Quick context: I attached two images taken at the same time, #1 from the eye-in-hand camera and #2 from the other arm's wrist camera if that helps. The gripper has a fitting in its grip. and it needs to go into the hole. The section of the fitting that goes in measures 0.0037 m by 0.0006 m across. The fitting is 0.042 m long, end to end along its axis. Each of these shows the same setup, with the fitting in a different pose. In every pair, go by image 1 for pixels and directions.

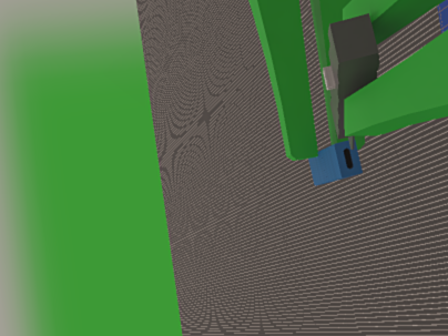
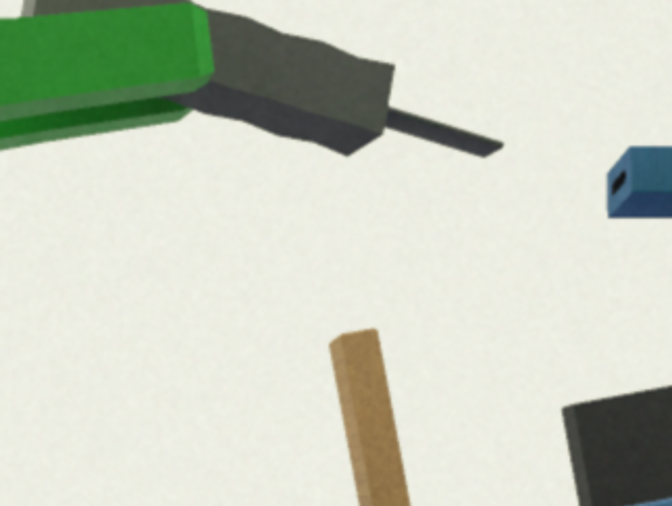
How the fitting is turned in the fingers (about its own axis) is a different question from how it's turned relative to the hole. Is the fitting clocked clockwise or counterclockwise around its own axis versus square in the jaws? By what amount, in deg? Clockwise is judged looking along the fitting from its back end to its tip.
10 deg counterclockwise
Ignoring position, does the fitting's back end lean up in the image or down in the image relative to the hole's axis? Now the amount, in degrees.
15 deg up
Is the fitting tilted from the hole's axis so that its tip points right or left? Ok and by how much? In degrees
13 deg right
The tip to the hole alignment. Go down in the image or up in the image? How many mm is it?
2.3 mm down
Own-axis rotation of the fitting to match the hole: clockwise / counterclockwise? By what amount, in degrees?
3 deg counterclockwise
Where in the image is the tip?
(350, 141)
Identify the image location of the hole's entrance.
(348, 158)
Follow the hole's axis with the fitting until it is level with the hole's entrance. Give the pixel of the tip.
(336, 147)
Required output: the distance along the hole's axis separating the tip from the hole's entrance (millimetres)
11.7

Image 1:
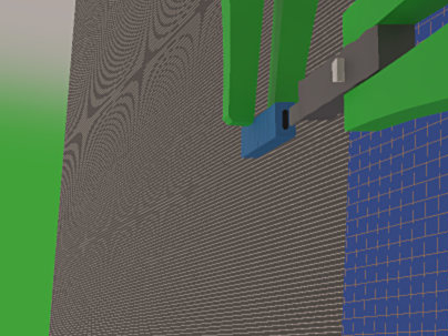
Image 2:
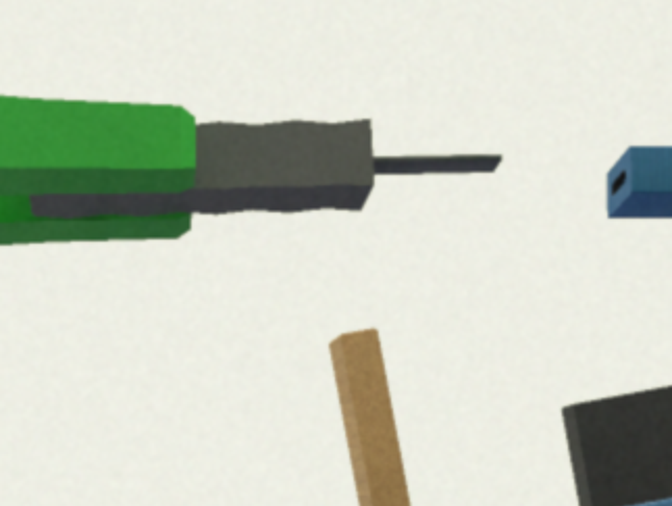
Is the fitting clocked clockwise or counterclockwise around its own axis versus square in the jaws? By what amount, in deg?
0 deg
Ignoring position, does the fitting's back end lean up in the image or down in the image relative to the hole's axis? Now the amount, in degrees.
2 deg up
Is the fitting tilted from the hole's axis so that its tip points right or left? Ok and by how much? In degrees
2 deg left
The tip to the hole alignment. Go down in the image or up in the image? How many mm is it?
1.7 mm up
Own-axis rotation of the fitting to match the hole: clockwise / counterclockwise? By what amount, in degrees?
0 deg
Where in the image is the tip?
(290, 117)
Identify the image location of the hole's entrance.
(285, 119)
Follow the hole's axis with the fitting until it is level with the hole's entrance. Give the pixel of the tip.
(274, 127)
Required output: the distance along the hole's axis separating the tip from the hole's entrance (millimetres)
10.4
